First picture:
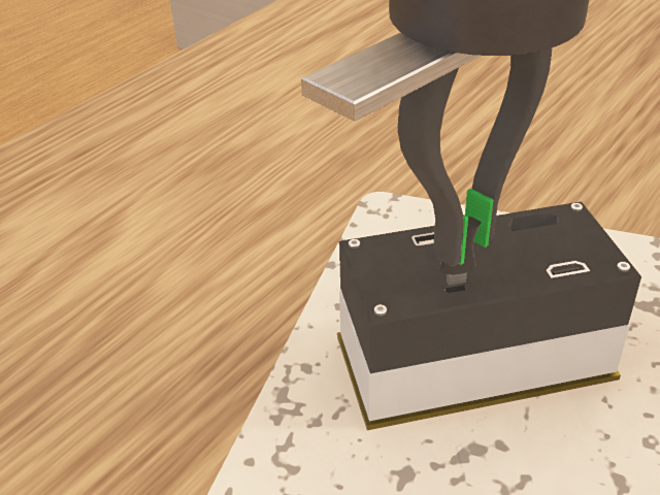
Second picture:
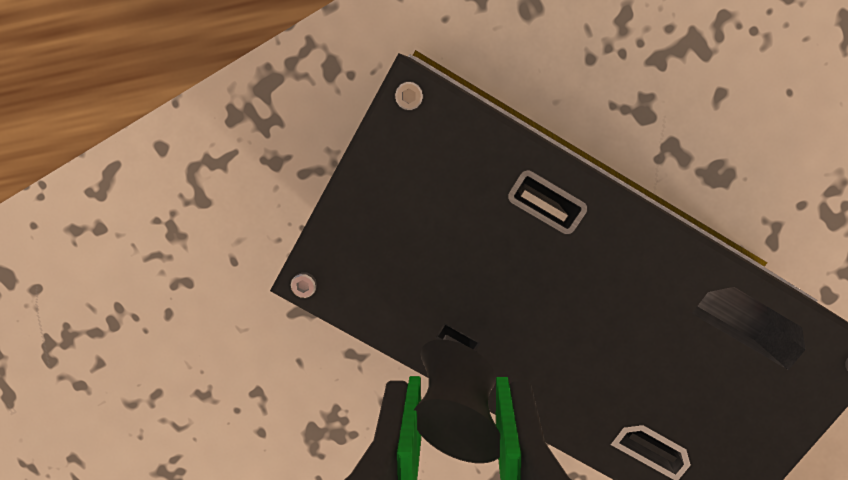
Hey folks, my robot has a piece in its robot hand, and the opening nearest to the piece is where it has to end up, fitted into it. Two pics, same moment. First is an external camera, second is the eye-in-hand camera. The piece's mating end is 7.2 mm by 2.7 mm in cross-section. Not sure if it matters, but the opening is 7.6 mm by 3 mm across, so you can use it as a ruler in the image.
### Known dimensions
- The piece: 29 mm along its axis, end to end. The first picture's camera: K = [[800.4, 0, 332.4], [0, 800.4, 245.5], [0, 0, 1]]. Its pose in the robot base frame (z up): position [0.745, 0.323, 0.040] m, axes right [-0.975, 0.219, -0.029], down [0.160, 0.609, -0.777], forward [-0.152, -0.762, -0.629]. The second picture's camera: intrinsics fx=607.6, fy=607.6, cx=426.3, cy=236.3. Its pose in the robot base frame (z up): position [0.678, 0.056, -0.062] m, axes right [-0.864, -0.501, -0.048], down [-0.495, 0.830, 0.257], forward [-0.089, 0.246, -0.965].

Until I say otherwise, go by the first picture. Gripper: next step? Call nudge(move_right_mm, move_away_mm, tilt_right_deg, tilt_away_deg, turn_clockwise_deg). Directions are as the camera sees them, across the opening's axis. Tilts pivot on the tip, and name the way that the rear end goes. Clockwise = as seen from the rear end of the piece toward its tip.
nudge(-0.1, 0.0, 0, 0, 0)
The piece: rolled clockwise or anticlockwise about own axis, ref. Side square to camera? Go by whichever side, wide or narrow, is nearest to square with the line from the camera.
anticlockwise
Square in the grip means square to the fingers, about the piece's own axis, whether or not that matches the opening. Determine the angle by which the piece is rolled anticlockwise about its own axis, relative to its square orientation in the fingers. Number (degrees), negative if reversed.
-31
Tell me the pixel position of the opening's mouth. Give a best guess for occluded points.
(455, 288)
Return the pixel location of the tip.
(456, 281)
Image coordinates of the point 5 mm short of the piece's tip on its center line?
(456, 272)
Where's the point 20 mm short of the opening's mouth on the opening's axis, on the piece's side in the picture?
(458, 249)
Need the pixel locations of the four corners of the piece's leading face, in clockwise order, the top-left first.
(446, 281), (463, 278), (465, 282), (448, 285)
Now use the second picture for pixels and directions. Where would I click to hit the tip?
(458, 348)
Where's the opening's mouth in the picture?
(457, 340)
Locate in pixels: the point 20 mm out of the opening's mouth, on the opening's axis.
(457, 390)
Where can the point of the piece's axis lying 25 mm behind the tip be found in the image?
(458, 417)
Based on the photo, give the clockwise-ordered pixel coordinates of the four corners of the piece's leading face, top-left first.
(445, 334), (477, 351), (470, 362), (438, 344)
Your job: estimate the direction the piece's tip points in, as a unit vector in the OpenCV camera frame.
[0.05, -0.26, 0.97]
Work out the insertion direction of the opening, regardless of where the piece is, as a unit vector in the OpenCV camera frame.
[0.05, -0.26, 0.97]
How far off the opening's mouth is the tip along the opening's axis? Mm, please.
3.5 mm
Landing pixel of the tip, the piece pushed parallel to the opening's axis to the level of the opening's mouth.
(458, 340)
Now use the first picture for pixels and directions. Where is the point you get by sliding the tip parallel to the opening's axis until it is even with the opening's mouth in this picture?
(455, 288)
